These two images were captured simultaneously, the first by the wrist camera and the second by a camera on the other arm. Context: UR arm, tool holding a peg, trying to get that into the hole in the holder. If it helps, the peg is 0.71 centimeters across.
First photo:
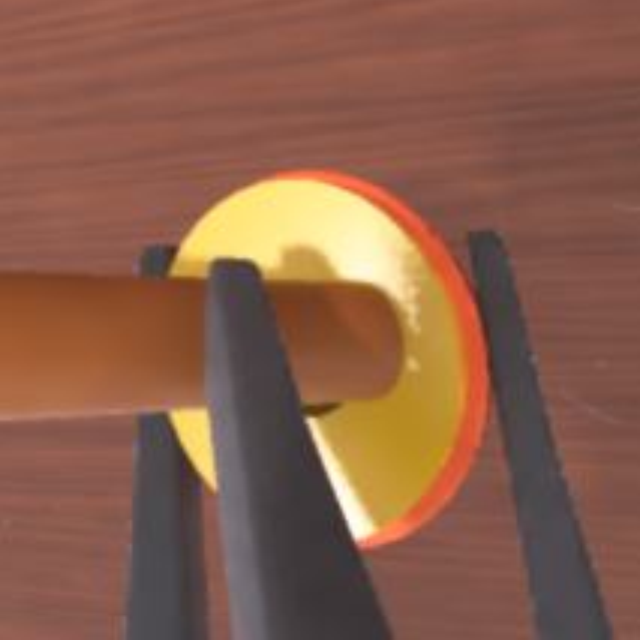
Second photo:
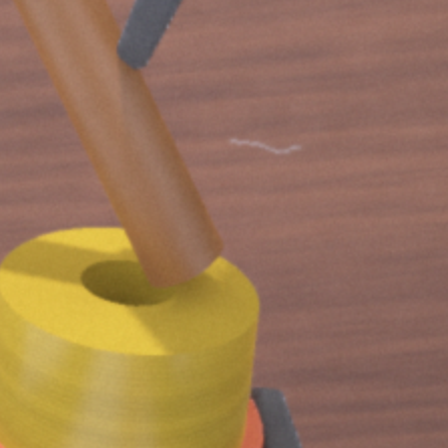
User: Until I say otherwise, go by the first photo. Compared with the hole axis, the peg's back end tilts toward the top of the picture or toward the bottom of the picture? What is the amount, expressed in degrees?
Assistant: 0.0°
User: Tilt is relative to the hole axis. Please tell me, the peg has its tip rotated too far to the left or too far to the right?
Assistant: Too far to the right.
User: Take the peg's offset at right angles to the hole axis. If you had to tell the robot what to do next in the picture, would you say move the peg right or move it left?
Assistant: I'd say move it left.
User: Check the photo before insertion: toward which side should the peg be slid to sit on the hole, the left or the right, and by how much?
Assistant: The left, 4.7 mm
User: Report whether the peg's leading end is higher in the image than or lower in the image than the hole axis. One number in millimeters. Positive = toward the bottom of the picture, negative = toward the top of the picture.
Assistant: -0.6
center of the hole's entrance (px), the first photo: [303, 349]
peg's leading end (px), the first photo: [363, 339]
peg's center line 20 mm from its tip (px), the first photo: [160, 342]
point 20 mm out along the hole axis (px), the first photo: [252, 355]
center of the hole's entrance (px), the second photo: [128, 281]
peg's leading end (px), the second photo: [186, 262]
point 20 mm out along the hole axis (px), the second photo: [154, 47]
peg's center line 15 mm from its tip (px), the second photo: [109, 102]
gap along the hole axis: 2.0 mm
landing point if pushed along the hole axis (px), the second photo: [183, 285]
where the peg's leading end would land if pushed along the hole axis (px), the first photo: [366, 339]
